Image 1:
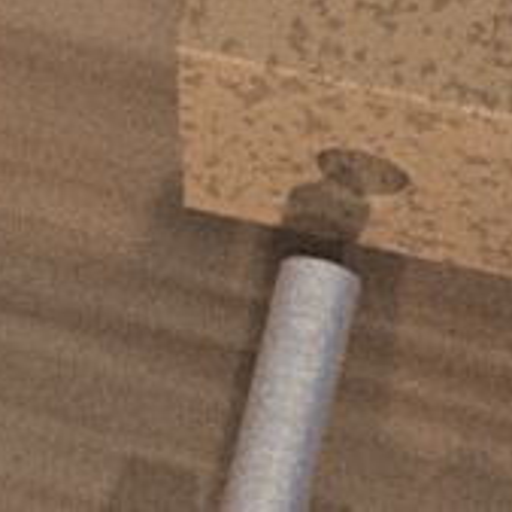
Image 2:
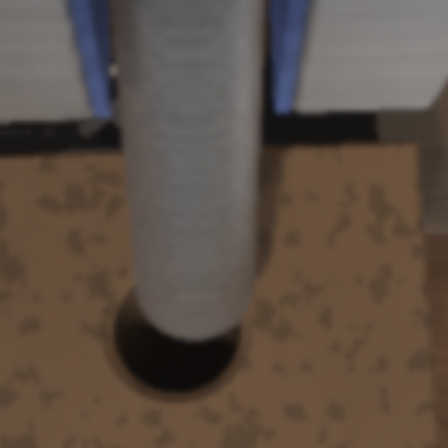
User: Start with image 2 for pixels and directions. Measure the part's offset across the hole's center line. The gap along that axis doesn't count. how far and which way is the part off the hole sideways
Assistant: 2 mm right
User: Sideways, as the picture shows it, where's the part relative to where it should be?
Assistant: Too far right
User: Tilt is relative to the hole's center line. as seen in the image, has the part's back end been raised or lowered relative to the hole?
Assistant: it's been raised.
